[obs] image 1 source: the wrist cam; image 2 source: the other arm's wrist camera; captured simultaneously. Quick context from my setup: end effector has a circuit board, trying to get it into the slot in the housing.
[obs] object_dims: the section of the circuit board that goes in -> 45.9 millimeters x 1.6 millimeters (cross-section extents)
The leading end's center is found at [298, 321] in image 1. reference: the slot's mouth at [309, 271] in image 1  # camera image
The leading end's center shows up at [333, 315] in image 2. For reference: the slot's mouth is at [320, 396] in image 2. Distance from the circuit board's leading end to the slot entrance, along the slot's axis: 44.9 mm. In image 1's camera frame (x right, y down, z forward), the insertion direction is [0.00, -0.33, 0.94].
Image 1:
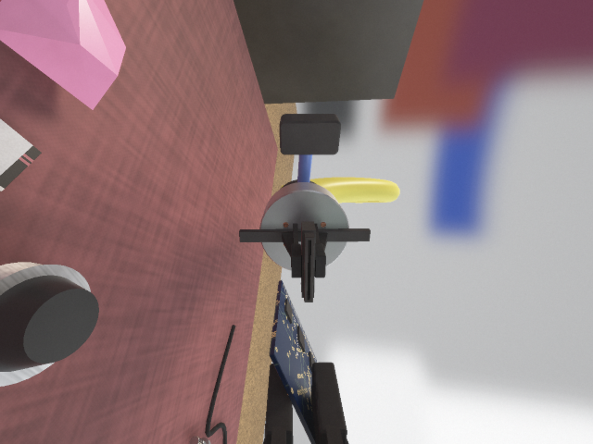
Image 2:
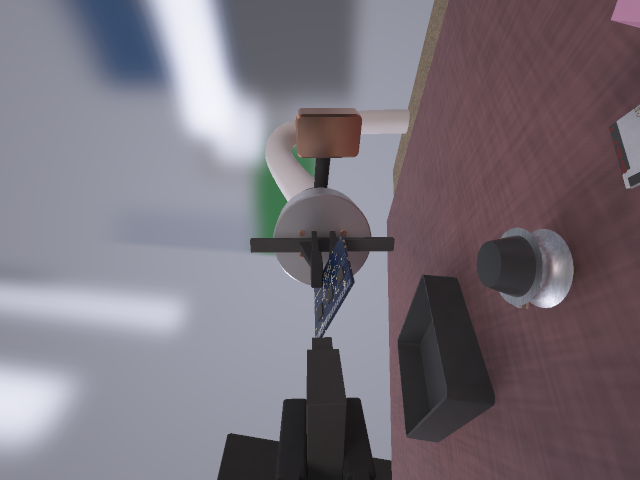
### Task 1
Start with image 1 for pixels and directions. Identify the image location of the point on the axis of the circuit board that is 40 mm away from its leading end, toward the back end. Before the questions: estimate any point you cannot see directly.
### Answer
[300, 394]

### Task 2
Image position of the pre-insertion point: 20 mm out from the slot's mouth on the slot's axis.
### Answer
[311, 290]

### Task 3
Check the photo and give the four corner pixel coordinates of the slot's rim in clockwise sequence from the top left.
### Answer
[308, 240], [311, 240], [310, 300], [307, 300]

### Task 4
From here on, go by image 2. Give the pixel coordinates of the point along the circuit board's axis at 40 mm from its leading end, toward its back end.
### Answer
[328, 269]

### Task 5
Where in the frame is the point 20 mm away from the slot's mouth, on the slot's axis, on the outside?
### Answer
[318, 353]

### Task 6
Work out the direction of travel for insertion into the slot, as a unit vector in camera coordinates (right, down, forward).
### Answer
[0.02, 0.32, -0.95]

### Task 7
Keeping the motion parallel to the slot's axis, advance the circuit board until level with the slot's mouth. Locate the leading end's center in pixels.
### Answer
[345, 395]

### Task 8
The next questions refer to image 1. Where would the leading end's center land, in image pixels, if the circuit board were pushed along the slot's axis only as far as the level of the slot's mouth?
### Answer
[296, 271]

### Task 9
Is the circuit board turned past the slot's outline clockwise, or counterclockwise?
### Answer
counterclockwise

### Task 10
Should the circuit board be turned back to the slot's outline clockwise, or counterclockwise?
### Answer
clockwise

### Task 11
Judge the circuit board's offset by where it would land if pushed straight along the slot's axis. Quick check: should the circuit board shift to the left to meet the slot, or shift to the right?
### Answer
It should shift to the right.

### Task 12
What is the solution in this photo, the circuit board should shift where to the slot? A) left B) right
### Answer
B

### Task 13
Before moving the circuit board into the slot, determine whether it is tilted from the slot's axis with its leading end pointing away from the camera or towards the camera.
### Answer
away

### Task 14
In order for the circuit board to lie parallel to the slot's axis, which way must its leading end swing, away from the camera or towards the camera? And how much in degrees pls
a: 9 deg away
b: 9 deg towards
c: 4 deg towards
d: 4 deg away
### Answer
b

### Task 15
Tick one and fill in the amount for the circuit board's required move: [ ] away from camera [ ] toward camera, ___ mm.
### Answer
Away from camera, 1 mm

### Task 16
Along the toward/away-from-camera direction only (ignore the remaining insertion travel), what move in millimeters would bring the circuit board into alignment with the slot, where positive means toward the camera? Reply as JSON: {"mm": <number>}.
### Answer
{"mm": -1}

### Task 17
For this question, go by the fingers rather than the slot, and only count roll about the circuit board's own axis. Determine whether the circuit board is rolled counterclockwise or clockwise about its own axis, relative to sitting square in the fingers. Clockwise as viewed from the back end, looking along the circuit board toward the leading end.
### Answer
counterclockwise
